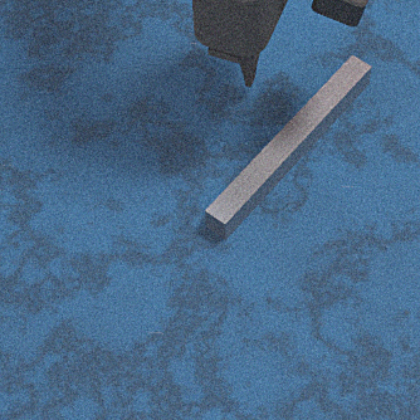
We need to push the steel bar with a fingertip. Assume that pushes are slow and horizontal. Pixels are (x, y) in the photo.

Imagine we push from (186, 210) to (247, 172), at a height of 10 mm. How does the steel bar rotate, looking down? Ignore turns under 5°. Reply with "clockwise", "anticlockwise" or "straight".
straight

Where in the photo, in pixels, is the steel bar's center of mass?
(291, 144)

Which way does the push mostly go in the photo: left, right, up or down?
right
